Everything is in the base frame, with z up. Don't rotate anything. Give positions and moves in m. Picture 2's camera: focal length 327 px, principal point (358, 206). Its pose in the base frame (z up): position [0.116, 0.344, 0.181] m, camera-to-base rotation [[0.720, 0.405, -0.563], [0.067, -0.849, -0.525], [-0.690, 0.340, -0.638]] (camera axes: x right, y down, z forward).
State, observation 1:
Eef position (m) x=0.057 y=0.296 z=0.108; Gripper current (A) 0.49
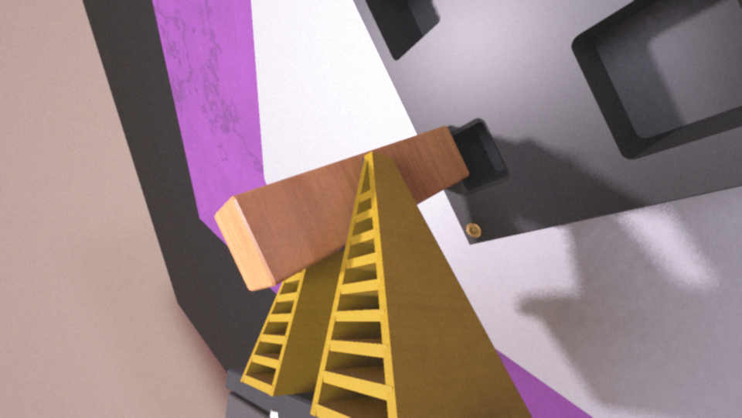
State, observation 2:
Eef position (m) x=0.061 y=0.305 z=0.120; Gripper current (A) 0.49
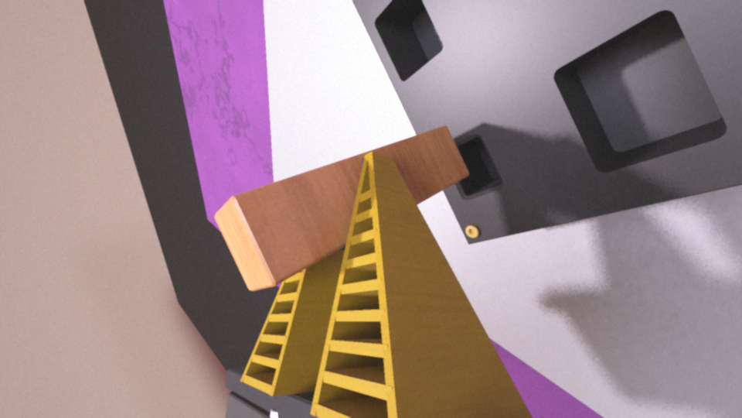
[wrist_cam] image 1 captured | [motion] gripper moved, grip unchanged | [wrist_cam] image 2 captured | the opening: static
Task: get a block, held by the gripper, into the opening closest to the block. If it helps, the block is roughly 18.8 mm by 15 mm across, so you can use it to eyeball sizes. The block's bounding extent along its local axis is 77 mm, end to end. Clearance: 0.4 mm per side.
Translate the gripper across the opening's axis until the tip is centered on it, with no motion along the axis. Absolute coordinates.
x=0.067 y=0.299 z=0.120
